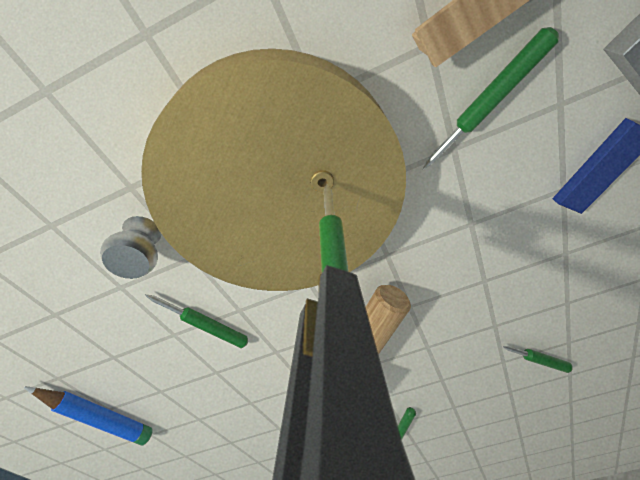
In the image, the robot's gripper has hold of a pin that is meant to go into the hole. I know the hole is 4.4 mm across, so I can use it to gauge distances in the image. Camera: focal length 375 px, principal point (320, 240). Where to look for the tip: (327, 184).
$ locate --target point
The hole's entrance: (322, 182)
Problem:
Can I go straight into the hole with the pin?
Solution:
Not yet. Swing the pin's tail end 3° right and 5° towards the camera, pivoting on its tip. Move the pin 1.9 mm left. Then slide it straight in.
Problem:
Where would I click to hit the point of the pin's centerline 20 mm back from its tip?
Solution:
(329, 212)
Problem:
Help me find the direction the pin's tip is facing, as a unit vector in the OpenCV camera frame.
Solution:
[-0.04, -0.68, 0.73]
